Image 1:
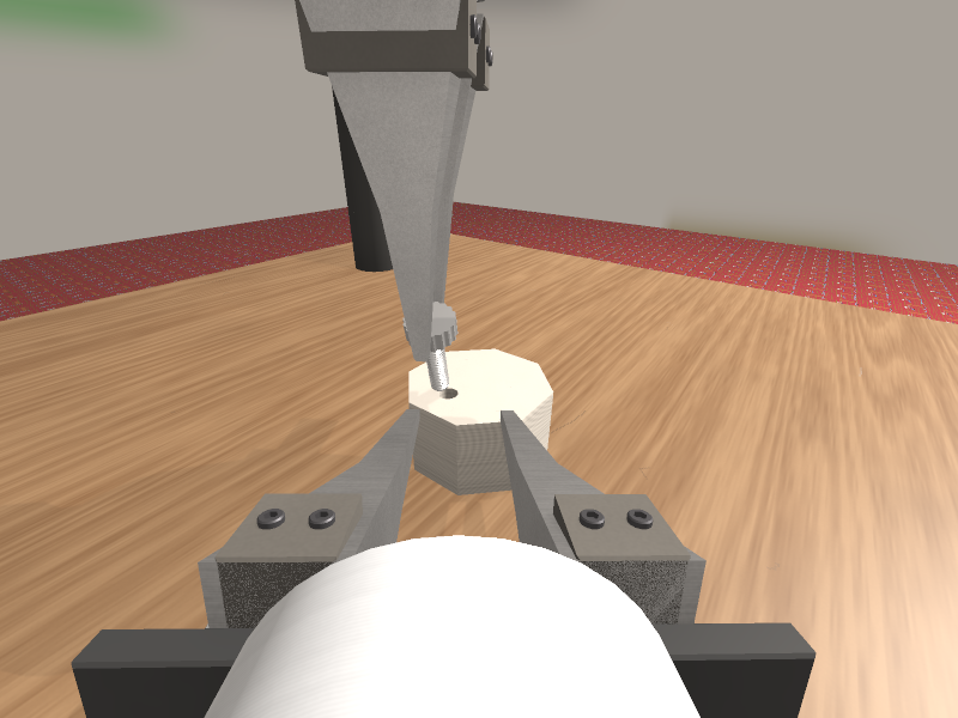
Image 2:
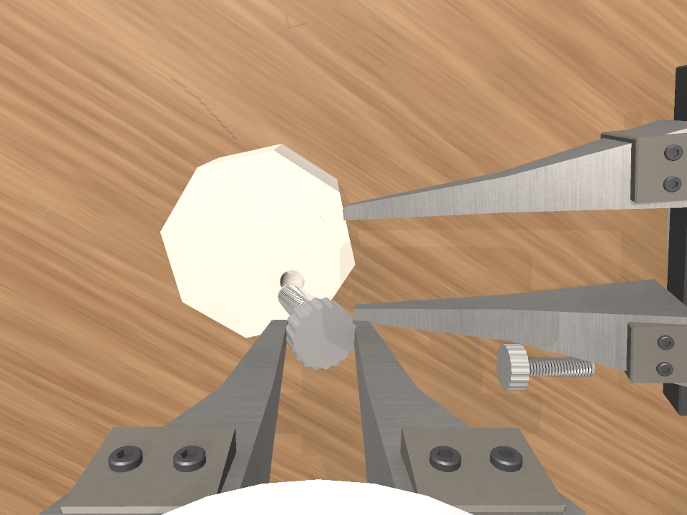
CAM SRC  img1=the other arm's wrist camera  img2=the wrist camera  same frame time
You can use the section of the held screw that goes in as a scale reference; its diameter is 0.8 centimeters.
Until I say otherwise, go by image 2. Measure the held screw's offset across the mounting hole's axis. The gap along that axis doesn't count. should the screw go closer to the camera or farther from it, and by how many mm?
closer to the camera, 3.6 mm
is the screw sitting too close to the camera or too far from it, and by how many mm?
too far from the camera, 3.6 mm
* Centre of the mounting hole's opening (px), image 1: (448, 393)
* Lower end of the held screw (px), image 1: (440, 384)
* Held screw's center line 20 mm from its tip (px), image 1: (434, 351)
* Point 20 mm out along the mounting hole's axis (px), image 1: (446, 351)
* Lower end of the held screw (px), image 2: (288, 295)
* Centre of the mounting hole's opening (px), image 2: (292, 281)
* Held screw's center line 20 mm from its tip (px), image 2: (306, 316)
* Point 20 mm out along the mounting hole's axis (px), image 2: (288, 301)
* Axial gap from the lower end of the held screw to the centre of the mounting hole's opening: 0.0036 m
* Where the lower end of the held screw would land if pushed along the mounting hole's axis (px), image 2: (289, 291)
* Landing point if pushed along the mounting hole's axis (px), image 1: (440, 391)
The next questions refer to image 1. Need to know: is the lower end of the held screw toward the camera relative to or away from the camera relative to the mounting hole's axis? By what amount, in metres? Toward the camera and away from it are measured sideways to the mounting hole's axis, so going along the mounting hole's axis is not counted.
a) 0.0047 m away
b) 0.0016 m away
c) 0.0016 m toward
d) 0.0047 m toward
b
